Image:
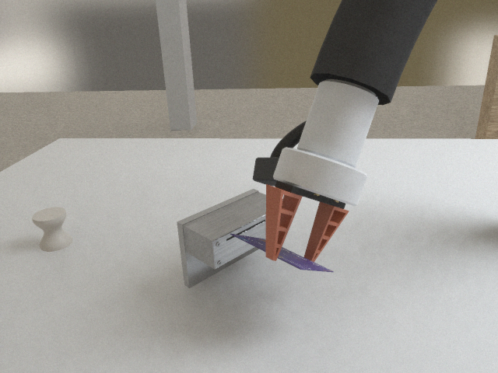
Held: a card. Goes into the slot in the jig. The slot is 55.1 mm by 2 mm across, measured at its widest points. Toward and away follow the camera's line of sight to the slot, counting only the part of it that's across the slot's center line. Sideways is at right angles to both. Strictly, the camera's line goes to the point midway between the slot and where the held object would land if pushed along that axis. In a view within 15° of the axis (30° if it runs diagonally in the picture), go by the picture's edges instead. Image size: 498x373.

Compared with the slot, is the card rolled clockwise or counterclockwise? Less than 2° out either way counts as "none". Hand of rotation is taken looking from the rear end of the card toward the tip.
Clockwise
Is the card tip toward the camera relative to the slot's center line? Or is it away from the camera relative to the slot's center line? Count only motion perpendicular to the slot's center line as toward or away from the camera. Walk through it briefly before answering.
Tip at (248, 236), slot at (246, 229)
Gap along the axis ≈ 10.7 mm
Pushed straight in, it lands at (240, 233)
Its miss has a component of 3.9 px toward the camera
Scale that way ≈ 0.63 px/mm
Offset = 3.9 / 0.63 = 6.2 mm
=> Toward
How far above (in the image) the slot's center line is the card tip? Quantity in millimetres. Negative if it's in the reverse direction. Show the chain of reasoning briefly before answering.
Tip at (248, 236), slot at (246, 229)
Gap along the axis ≈ 10.7 mm
Pushed straight in, it lands at (240, 233)
Its miss has a component of 5.5 px down in the image
Scale that way ≈ 0.99 px/mm
Offset = 5.5 / 0.99 = 5.6 mm
=> -5.6
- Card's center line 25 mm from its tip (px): (266, 245)
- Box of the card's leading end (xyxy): [230, 233, 264, 239]
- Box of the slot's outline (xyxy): [226, 219, 265, 240]
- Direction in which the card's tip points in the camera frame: [-0.69, -0.27, 0.67]
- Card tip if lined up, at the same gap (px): (254, 233)
